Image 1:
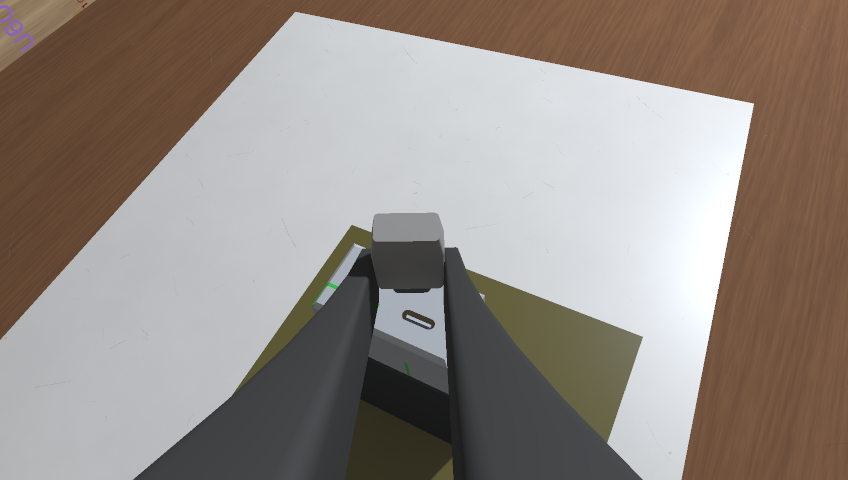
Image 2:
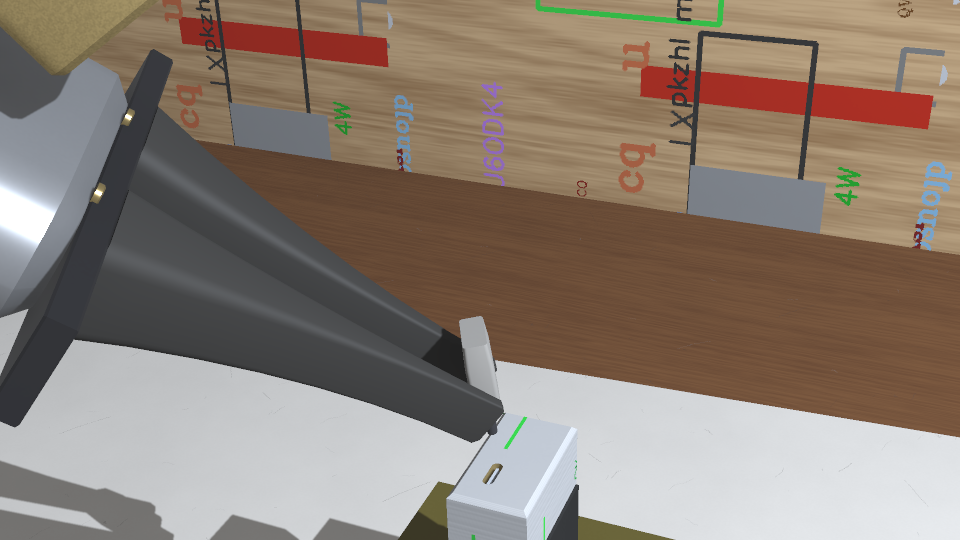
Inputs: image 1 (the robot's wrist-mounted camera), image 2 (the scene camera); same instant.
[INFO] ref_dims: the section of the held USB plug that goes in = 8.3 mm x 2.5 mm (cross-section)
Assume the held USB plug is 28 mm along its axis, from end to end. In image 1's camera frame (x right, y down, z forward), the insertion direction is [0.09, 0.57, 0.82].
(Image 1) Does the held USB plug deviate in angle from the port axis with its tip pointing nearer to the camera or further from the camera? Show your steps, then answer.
Tip at [412, 287]
20 mm back along its center line: [408, 247]
If it were straight, that would be at [400, 235]
The difference has a component of 12.9 px nearer to the camera
At about 4.32 px/mm, that's 12.9 / 4.32 = 3.0 mm
Its tail end leans asin(3.0 / 20) = 9° that way, so its tip points further from the camera
Answer: Further
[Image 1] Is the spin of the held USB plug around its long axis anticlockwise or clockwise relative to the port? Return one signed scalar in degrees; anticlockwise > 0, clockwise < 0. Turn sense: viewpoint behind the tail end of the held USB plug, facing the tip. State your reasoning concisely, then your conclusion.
Across its tip, its midline runs from [393, 288] to [430, 287]
Matched to the port, that would run from [395, 280] to [428, 295]
So it's rolled about 27° anticlockwise
Answer: 27
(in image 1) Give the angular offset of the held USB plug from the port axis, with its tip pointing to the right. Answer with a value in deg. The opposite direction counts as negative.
-3
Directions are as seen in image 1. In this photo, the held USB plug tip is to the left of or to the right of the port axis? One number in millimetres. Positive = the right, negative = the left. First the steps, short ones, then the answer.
Tip at [412, 287], port at [418, 319]
Gap along the axis ≈ 15.1 mm
Pushed straight in, it lands at [418, 319]
Its miss has a component of 0.6 px to the right
Scale that way ≈ 4.18 px/mm
Offset = 0.6 / 4.18 = 0.1 mm
Answer: 0.1
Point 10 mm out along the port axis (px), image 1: [413, 299]
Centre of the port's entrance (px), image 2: [492, 473]
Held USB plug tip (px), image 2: [491, 424]
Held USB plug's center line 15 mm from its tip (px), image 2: [481, 376]
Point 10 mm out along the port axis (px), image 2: [491, 441]
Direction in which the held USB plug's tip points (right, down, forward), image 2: [0.16, 0.83, 0.54]
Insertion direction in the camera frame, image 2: [0.03, 0.88, 0.47]
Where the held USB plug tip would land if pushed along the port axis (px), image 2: [492, 474]
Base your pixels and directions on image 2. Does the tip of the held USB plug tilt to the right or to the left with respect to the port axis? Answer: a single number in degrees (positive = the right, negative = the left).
8
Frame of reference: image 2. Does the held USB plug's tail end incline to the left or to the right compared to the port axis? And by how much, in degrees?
Left, 8 degrees
